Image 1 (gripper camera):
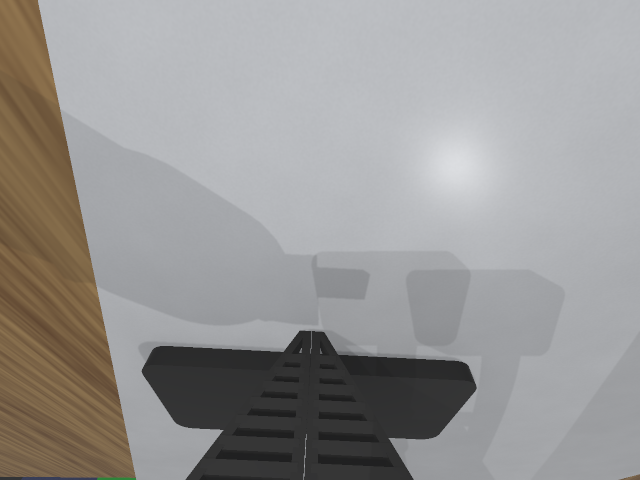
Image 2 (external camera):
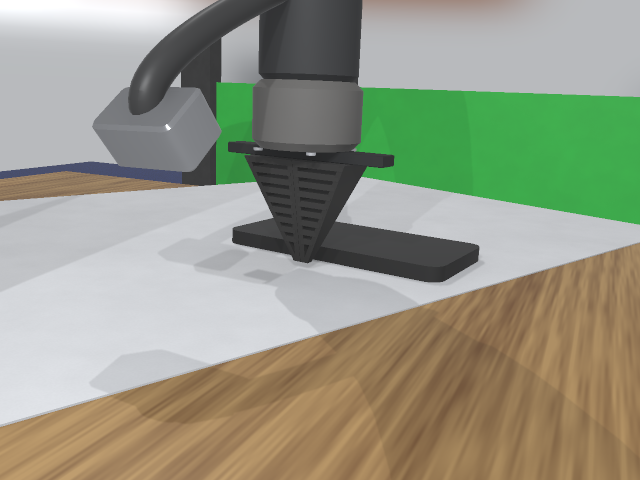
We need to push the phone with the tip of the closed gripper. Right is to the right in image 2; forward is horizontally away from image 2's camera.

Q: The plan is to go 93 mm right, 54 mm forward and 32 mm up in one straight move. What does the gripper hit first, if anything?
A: Nothing
